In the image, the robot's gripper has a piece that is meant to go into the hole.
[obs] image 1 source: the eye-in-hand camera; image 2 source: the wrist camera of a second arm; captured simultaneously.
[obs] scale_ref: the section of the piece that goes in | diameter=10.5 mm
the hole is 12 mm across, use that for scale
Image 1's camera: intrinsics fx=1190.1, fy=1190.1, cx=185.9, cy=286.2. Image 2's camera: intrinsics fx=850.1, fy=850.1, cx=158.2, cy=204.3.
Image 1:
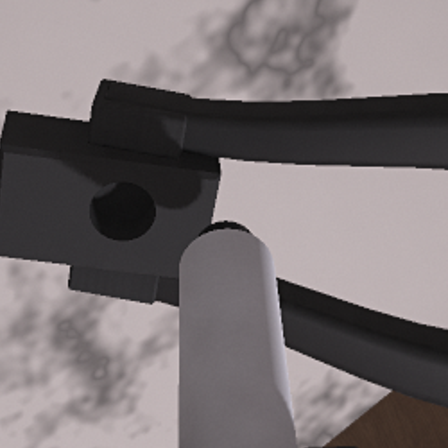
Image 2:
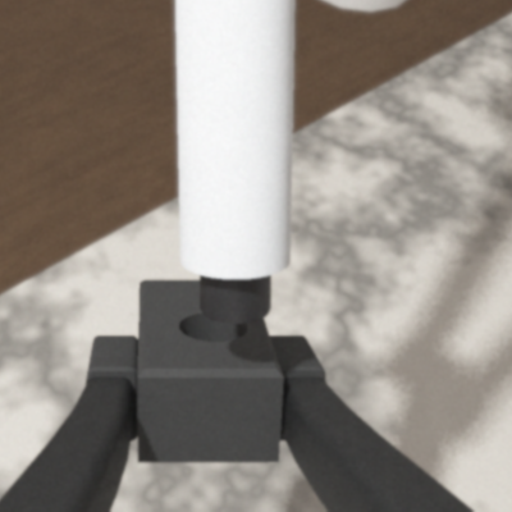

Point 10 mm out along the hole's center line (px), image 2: (215, 272)
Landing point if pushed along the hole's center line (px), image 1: (221, 216)
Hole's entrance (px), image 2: (213, 326)
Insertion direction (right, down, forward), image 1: [-0.04, -0.52, 0.85]
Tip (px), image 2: (235, 310)
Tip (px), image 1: (225, 245)

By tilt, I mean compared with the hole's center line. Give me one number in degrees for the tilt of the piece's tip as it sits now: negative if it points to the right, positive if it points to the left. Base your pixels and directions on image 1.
-2°

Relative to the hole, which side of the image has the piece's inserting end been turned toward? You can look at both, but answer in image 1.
Right
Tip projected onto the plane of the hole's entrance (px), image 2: (233, 375)
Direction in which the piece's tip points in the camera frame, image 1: [0.00, -0.54, 0.84]

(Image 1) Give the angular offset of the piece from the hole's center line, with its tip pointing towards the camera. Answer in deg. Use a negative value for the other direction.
1

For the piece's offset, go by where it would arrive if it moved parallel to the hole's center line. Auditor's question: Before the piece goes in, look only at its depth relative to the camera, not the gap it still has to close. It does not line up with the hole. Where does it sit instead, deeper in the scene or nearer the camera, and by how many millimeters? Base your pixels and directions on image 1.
Deeper in the scene, 2.1 mm
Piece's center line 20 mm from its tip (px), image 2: (235, 179)
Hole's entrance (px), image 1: (122, 211)
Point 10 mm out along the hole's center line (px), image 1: (122, 238)
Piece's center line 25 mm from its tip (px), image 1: (230, 328)

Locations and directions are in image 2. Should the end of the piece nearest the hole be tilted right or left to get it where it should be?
left

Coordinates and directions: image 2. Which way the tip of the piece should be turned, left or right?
It should be turned to the left.
